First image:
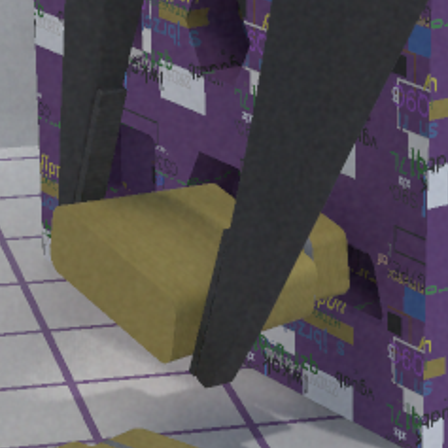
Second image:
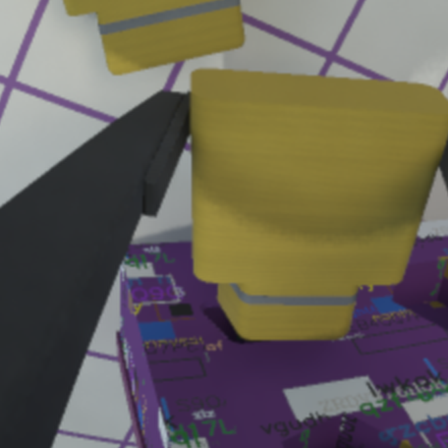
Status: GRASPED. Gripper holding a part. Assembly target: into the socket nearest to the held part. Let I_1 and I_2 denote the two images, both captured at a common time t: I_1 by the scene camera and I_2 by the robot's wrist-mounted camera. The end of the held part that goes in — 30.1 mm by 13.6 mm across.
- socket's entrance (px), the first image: (338,273)
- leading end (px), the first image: (313,236)
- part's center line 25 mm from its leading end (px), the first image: (218,258)
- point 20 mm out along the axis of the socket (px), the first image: (264,291)
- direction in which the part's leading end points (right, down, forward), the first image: [0.79, -0.23, 0.57]
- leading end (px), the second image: (289,320)
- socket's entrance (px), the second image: (274,316)
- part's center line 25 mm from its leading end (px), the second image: (304,219)
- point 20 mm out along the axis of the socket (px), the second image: (284,244)
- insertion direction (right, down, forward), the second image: [-0.13, 0.94, 0.33]
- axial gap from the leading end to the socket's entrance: 7 mm
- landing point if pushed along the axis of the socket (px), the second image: (285,345)
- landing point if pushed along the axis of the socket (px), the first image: (340,229)
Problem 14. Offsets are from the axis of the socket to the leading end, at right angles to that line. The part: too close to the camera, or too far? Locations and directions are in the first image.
Too close
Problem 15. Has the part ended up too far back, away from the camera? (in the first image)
No
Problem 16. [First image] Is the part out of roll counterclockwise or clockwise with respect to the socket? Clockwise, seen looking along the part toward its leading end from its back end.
clockwise
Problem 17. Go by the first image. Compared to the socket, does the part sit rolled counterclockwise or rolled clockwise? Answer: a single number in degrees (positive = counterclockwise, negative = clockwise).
-11
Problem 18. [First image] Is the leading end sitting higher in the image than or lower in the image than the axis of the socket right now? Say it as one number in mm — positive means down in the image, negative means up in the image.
-9
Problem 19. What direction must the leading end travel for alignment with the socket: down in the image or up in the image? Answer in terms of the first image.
down
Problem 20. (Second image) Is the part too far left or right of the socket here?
right
